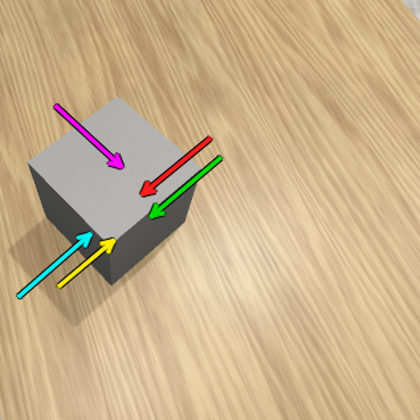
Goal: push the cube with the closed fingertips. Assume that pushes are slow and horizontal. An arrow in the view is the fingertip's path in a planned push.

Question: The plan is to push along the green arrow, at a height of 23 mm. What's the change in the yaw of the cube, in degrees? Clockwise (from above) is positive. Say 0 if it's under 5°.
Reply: 37
